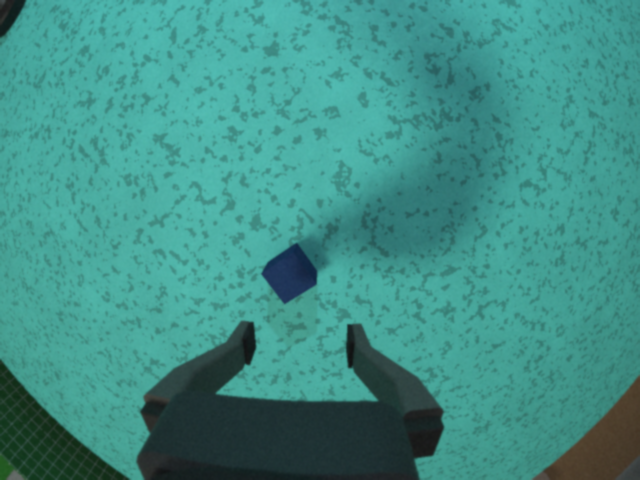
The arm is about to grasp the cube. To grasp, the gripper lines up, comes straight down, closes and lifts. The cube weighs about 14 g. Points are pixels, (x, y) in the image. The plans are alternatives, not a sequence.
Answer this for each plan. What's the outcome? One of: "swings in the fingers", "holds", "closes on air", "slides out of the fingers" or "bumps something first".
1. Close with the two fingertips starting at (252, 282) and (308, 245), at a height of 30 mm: closes on air
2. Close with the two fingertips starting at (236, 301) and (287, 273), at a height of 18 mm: bumps something first
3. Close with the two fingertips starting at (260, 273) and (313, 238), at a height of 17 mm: holds
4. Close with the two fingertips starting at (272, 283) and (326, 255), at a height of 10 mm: holds
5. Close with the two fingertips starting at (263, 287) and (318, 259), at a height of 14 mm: holds
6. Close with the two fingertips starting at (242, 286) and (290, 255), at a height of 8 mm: bumps something first
